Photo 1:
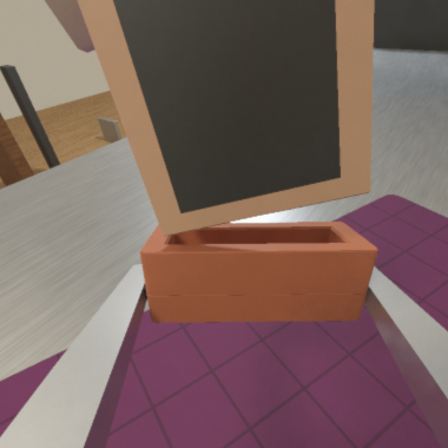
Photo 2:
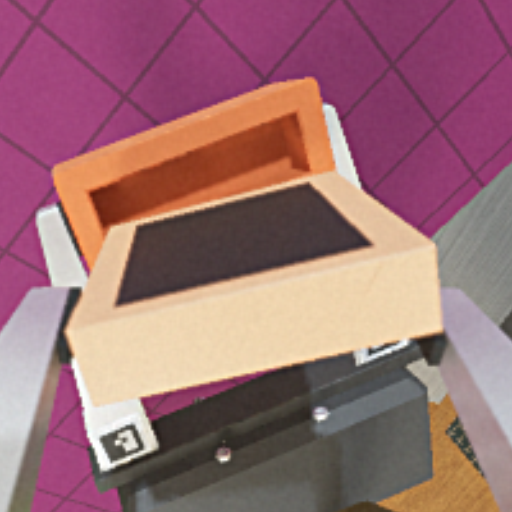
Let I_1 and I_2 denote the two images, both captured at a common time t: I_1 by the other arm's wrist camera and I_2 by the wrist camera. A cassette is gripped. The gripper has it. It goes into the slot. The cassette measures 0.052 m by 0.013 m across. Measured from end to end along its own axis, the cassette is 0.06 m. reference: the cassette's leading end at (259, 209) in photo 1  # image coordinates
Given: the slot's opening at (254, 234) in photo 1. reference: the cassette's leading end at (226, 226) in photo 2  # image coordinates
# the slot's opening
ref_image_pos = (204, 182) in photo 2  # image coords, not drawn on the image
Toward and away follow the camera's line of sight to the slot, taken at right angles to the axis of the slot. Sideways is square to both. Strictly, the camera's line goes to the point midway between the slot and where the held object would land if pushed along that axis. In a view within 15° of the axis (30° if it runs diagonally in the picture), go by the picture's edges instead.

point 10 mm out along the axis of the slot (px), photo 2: (214, 186)
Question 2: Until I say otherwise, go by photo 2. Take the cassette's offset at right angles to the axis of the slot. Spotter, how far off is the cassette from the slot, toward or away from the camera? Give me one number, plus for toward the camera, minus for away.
-7 mm
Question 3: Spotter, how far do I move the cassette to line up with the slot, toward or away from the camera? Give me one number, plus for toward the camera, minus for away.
+7 mm
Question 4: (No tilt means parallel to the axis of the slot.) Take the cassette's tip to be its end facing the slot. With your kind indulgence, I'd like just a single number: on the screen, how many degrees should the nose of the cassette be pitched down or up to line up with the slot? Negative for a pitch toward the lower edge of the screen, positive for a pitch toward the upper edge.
-10°
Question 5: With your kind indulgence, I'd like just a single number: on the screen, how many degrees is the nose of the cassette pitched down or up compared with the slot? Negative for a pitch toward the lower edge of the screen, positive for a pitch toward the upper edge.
+10°
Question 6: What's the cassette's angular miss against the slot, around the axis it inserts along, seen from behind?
4 degrees clockwise
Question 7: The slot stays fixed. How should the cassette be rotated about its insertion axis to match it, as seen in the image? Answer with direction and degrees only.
counterclockwise 4 degrees
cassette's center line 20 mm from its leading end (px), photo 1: (244, 126)
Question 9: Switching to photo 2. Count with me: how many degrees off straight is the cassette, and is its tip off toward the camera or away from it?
9 degrees, away from the camera.
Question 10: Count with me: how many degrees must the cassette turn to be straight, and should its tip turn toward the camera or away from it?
9 degrees, toward the camera.
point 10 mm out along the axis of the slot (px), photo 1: (256, 202)
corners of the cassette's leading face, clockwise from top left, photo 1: (174, 221), (351, 182), (370, 193), (163, 237)
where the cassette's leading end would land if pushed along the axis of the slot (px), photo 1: (257, 245)
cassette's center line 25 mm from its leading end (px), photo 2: (234, 258)
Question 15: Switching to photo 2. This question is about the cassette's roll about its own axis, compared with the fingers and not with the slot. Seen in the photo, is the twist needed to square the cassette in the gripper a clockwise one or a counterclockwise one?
It's a clockwise twist.
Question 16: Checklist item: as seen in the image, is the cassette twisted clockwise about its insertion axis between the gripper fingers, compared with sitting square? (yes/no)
No
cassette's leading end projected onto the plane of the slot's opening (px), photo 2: (214, 219)
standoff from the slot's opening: 10 mm
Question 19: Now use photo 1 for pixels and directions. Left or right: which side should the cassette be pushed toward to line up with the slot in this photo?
left
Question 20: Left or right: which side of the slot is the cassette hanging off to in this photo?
right
